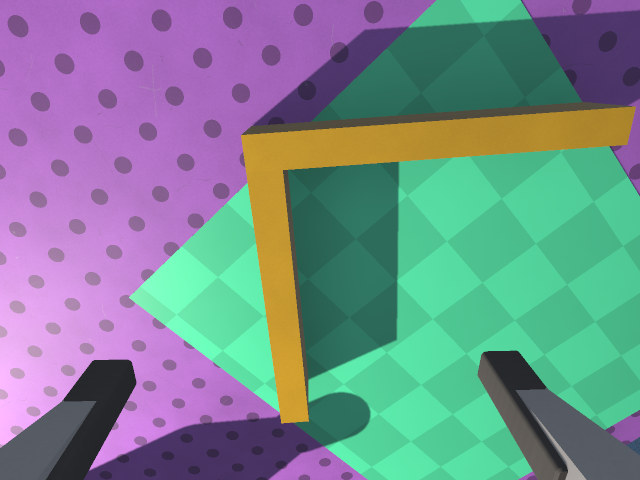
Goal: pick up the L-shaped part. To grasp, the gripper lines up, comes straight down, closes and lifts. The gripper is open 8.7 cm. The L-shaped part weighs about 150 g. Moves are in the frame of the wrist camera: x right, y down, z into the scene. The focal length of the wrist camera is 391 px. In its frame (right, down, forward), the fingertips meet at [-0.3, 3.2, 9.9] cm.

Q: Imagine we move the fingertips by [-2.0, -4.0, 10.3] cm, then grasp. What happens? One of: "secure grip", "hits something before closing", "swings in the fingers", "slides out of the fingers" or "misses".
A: secure grip

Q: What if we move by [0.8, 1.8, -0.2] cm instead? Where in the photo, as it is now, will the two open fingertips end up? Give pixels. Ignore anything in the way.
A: [165, 450] and [515, 439]

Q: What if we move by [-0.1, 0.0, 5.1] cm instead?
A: [196, 326] and [422, 321]

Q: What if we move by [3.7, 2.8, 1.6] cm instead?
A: [287, 447] and [579, 439]

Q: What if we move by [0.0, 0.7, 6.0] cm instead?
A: [205, 338] and [419, 334]
